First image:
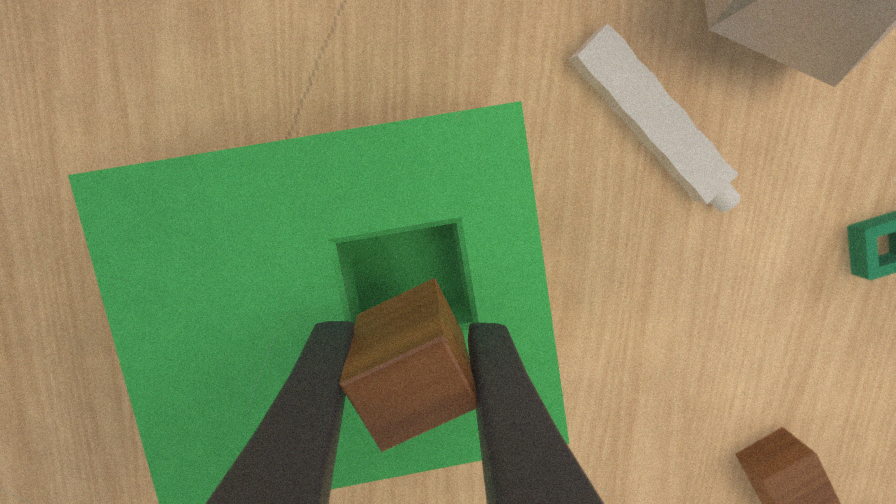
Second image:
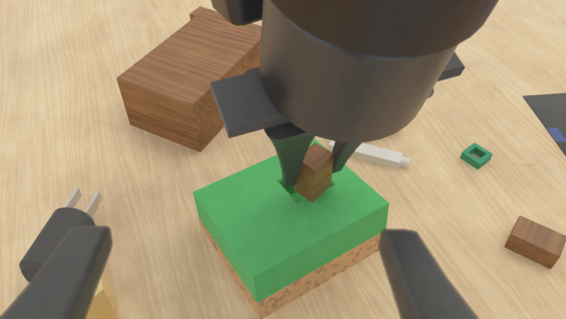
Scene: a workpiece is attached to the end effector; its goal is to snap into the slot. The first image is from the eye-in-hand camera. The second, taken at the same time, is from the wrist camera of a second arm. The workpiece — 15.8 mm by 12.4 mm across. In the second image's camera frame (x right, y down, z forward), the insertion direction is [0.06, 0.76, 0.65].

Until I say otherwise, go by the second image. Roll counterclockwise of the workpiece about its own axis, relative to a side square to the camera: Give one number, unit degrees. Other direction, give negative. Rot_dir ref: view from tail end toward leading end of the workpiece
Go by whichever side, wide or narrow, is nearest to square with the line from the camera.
-35.7
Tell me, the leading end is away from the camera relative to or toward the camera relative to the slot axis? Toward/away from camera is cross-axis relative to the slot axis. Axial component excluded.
Toward
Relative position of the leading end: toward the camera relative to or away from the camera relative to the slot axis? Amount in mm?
Toward, 6.1 mm
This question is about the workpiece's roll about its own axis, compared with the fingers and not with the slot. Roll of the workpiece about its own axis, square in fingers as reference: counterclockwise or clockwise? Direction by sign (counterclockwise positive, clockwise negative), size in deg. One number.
27.6
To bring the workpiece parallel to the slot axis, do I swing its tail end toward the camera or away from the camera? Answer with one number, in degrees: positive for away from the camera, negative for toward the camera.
6.7
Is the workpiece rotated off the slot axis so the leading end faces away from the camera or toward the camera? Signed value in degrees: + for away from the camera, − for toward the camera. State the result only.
6.7
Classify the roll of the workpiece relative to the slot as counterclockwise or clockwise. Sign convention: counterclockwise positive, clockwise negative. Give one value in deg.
16.5
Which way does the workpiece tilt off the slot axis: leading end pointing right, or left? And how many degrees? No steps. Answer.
Left, 3.3 degrees
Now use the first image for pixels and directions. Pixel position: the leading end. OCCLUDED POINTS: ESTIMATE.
(411, 323)
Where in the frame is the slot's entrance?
(405, 284)
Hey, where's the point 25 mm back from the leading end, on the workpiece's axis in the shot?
(411, 395)
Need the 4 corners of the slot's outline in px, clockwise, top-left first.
(334, 244), (457, 223), (473, 323), (355, 344)
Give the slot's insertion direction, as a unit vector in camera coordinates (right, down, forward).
[-0.07, -0.14, 0.99]
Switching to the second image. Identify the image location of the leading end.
(312, 188)
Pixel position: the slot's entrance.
(305, 182)
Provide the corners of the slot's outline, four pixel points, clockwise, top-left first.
(278, 180), (312, 164), (332, 184), (297, 201)
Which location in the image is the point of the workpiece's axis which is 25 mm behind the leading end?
(314, 156)
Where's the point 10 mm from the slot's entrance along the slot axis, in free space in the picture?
(305, 168)
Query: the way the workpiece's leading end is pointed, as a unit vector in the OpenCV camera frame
[0.00, 0.68, 0.73]
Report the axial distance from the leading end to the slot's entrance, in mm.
1.2 mm
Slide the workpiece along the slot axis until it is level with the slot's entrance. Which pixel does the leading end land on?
(312, 190)
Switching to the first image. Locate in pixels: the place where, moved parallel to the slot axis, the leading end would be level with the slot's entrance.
(411, 321)
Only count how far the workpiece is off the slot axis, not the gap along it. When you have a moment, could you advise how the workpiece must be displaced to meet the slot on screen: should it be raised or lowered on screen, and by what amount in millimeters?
Raised, 7.1 mm
